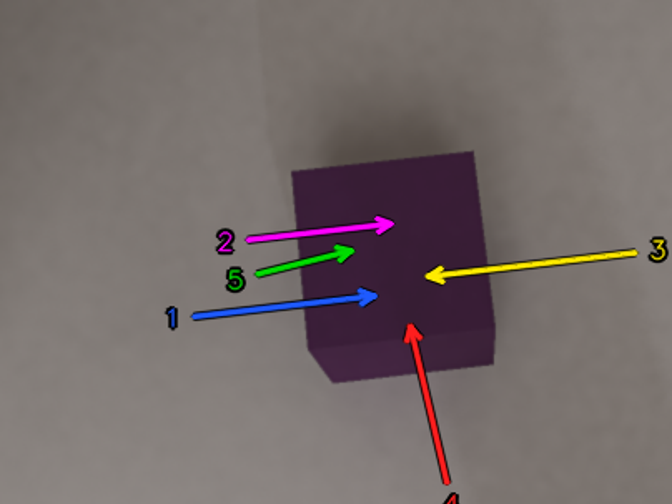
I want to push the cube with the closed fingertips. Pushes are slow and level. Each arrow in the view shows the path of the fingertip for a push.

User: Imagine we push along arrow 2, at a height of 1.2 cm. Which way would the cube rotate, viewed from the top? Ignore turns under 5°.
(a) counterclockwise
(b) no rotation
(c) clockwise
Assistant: c
